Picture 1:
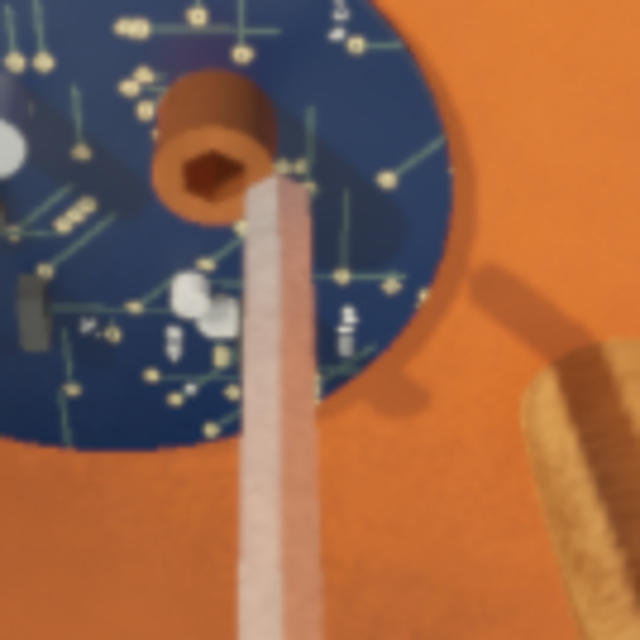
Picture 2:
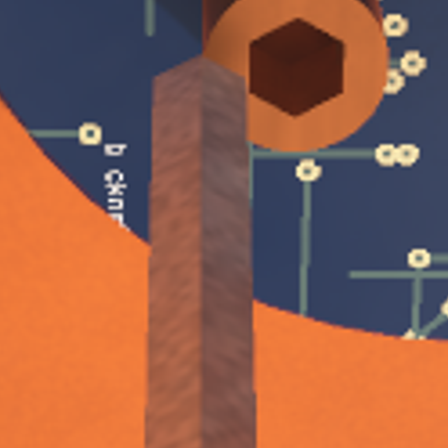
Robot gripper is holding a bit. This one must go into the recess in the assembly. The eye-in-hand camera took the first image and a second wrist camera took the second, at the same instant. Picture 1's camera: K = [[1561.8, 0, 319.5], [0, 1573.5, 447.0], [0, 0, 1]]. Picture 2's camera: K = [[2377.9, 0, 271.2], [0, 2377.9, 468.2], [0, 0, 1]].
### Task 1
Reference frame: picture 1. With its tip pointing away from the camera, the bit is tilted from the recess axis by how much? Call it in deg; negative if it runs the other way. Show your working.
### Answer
Tip at (277, 201)
50 mm back along its center line: (280, 571)
If it were straight, that would be at (274, 626)
The difference has a component of 50.7 px nearer to the camera
At about 7.6 px/mm, that's 50.7 / 7.6 = 6.7 mm
Its rear end leans asin(6.7 / 50) = 8° that way, so its tip points further from the camera
Answer: +8

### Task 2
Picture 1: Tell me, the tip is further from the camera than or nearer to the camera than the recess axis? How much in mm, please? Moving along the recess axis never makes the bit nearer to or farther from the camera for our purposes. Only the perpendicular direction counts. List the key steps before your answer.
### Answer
Picture 1: tip at (277, 201), recess at (214, 177)
Picture 2: tip at (200, 97), recess at (296, 67)
Let g be the gap along the axis, d the offset away from picture 1's camera, and s the offset to the right in picture 1
s ≈ 6.4 mm
In picture 1 it looks 1.9 mm out along the axis: 0.64 g + 0.77 d - 0.02 s = 1.9
In picture 2 it looks 1.2 mm out along the axis: 0.42 g - 0.9 d - 0.14 s = 1.2
Solving: g = 3.8 mm, d = -0.5 mm
Answer: 0.5 mm nearer

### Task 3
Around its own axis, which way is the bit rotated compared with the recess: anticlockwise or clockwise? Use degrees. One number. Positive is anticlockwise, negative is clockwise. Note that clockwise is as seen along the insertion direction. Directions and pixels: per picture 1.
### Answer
+1
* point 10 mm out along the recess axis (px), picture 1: (210, 245)
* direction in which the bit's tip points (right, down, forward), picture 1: [-0.02, -0.67, 0.75]
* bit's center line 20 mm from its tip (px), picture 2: (200, 284)
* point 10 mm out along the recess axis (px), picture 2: (303, 135)
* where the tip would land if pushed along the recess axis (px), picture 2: (199, 71)
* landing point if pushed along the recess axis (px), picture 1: (278, 176)

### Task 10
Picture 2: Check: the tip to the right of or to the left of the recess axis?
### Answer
left
